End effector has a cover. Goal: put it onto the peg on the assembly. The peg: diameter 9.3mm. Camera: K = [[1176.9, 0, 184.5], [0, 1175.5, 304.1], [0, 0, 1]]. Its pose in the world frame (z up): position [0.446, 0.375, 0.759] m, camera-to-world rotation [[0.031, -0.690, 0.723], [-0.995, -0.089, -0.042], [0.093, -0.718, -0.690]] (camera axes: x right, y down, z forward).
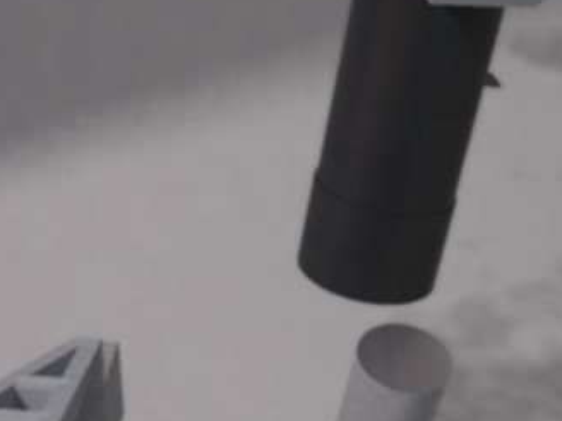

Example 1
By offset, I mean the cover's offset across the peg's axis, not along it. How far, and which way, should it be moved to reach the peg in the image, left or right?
6.0 mm right
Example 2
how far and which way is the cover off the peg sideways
6.0 mm left
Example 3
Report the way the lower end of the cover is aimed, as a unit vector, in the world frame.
[-0.27, 0.03, -0.96]
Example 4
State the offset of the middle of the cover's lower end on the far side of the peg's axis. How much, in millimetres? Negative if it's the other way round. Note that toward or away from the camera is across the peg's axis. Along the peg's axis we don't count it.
+7.8
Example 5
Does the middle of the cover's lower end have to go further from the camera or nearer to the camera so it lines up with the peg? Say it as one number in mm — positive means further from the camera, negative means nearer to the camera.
-7.8
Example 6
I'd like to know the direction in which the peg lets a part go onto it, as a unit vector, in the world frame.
[0.00, 0.00, -1.00]
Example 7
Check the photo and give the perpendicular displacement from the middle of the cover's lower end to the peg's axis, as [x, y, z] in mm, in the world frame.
[-9.2, -3.6, 0.0]
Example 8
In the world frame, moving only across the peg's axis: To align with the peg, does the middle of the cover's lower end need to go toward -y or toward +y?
-y
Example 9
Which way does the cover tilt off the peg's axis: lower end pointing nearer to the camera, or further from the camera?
Nearer
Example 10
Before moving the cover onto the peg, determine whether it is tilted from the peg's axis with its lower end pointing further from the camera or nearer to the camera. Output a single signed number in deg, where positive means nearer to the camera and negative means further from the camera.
+15
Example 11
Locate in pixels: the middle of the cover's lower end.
[364, 273]
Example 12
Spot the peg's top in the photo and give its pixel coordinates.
[404, 357]
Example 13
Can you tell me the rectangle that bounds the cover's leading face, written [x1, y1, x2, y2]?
[296, 242, 433, 307]
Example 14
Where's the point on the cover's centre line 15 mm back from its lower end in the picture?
[397, 133]
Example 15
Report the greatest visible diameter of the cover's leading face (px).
140
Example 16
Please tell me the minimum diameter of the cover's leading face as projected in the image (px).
58
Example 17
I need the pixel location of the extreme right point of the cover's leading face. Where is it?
[433, 289]
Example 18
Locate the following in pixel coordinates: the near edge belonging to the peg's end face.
[395, 390]
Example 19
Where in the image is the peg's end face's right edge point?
[452, 371]
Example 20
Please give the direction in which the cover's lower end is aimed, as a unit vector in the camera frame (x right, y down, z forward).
[-0.13, 0.87, 0.47]
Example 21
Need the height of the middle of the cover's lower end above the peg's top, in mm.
2.2
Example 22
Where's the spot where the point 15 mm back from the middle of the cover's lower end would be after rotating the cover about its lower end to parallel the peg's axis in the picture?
[397, 153]
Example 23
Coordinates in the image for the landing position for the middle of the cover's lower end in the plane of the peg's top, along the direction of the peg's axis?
[360, 289]
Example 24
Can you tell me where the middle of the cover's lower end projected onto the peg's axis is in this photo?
[409, 341]
